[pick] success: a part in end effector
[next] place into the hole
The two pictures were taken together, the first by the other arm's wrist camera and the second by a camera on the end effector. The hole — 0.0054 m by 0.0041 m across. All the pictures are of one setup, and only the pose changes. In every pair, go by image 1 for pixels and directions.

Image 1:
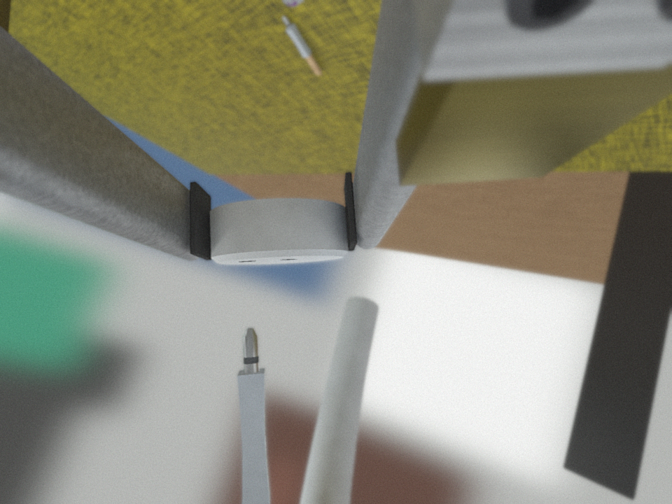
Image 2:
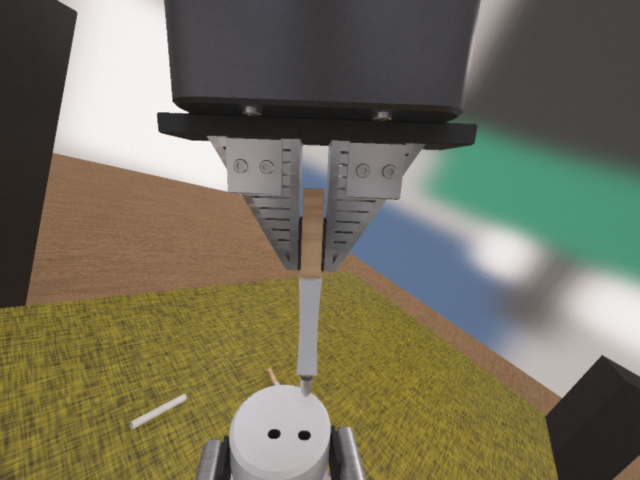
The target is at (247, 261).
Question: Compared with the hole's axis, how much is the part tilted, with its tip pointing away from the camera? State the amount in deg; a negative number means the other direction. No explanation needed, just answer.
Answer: 0
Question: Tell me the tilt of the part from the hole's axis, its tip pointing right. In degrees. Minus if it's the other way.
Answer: 0
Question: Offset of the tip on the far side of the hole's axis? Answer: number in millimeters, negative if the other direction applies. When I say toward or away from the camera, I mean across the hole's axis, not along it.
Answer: 0.0
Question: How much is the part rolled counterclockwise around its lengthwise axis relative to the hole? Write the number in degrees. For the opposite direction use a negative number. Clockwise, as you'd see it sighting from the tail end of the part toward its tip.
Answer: 0
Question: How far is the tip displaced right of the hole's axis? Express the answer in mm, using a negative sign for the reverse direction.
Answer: 0.0
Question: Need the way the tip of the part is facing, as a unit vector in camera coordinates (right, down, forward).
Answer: [-0.06, -1.00, 0.07]
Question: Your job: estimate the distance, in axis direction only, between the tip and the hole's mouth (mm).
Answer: 21.6 mm

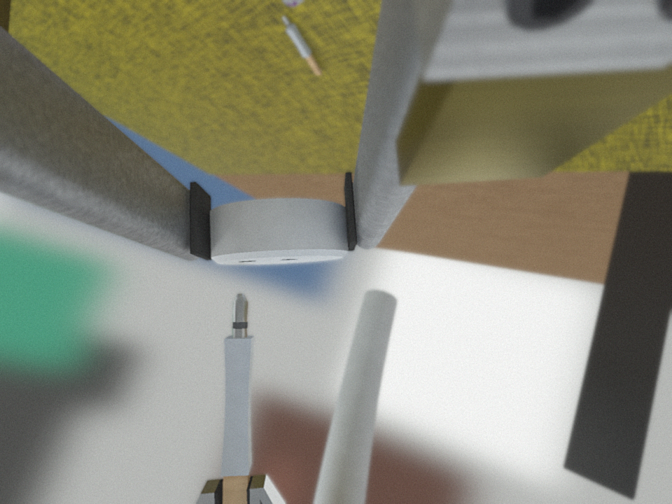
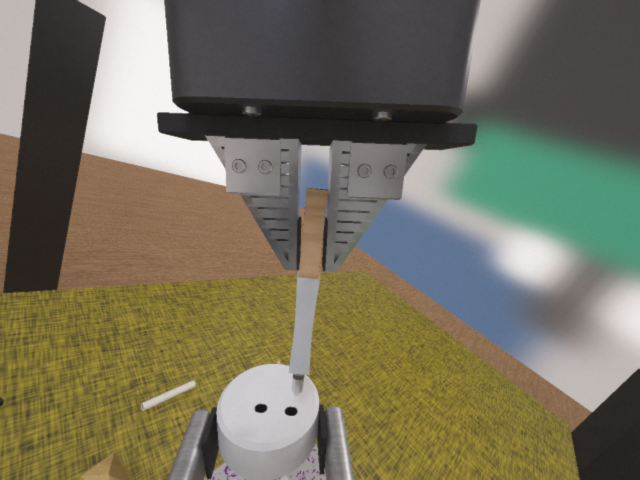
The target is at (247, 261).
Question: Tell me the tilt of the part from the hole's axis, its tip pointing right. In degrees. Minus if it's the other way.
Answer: 3
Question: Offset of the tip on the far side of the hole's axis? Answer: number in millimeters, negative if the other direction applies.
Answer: -0.7
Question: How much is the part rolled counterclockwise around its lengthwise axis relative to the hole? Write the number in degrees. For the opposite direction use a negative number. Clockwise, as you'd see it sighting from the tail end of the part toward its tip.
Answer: 4
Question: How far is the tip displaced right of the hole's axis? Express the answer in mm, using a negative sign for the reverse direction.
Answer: -2.4
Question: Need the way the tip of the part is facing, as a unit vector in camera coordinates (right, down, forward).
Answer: [0.00, -1.00, 0.08]
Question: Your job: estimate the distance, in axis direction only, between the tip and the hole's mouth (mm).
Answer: 10.3 mm

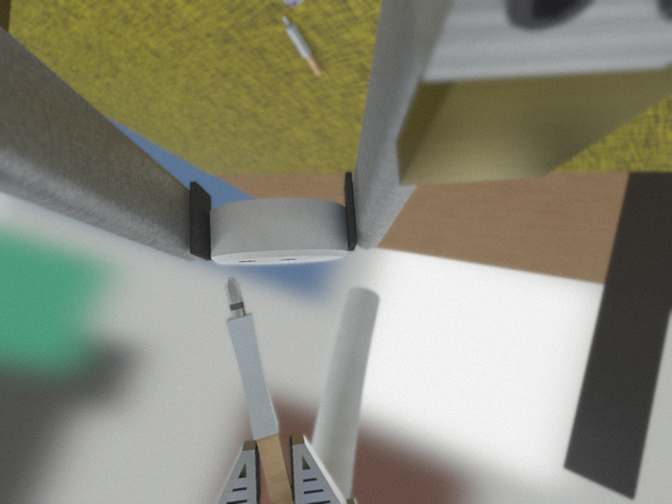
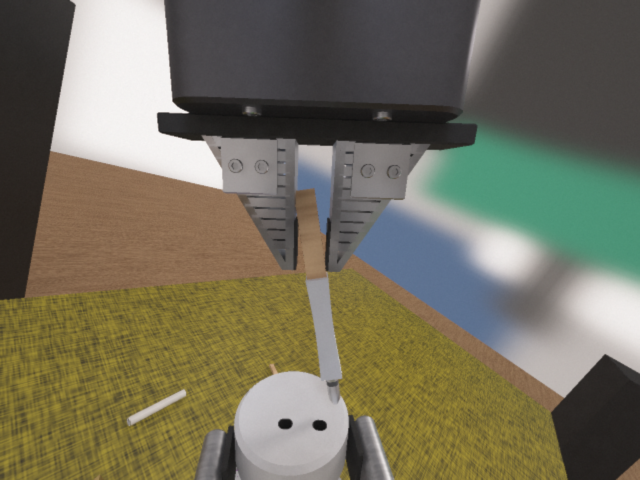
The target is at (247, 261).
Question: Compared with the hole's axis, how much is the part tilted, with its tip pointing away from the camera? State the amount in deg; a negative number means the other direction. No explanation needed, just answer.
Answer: -3
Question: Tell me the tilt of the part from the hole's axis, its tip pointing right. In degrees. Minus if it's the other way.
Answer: -11
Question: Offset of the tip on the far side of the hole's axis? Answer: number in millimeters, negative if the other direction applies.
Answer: 6.7
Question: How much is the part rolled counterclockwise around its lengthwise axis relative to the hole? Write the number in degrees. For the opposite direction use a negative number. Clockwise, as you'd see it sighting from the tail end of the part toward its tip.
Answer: 0
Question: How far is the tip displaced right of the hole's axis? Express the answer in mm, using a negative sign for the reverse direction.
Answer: -5.8
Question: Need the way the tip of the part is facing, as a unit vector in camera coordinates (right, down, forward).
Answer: [-0.22, -0.97, -0.03]
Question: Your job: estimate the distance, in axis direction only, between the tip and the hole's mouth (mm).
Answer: 4.7 mm

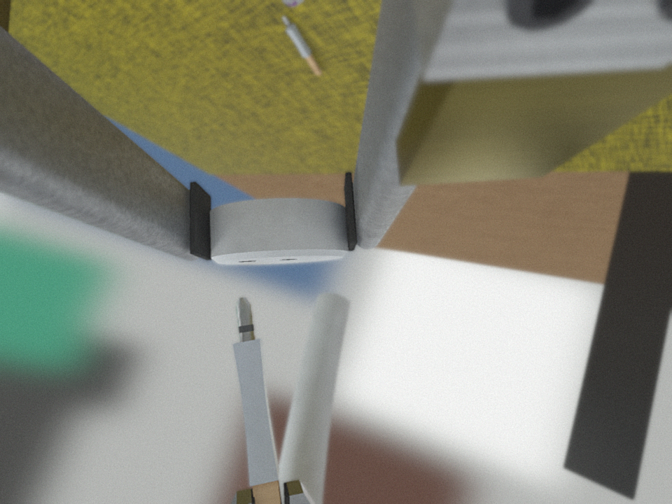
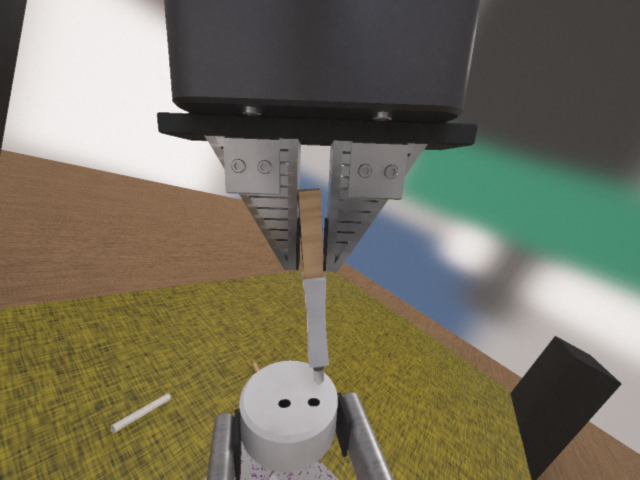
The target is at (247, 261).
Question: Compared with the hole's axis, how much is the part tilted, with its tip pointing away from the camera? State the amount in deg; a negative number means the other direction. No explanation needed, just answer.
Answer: 6
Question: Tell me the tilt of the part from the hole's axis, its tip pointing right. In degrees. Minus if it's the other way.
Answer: -5
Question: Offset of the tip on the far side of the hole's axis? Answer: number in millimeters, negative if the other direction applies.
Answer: -1.0
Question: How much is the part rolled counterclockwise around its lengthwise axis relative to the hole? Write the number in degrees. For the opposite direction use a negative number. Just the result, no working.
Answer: 2
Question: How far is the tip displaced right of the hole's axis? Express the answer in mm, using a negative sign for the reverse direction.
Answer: -2.0
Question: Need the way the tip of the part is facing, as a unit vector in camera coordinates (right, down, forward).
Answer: [-0.16, -0.97, 0.16]
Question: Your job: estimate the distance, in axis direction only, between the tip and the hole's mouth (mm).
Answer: 11.5 mm

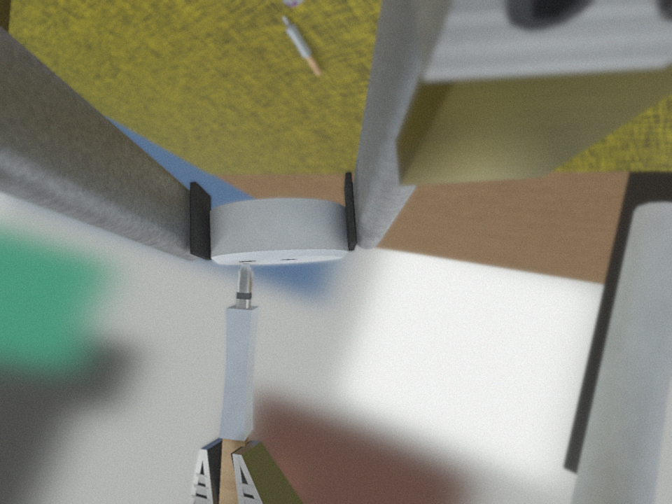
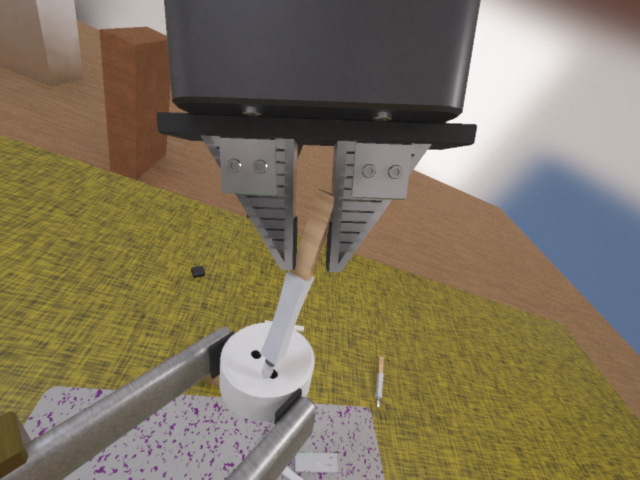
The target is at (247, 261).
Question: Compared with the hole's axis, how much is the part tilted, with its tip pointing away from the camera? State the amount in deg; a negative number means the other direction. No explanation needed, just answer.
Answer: -7
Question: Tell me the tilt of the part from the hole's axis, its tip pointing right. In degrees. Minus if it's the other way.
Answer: 5
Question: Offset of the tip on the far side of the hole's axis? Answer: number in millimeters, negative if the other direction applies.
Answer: -4.2
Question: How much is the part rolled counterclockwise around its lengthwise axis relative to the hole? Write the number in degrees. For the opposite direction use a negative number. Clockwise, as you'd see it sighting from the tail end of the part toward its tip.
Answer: 16
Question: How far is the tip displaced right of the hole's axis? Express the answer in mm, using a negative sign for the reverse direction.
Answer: -0.5
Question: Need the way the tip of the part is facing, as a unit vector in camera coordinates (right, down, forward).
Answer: [0.06, -1.00, -0.03]
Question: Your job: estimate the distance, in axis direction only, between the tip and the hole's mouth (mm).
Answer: 0.9 mm
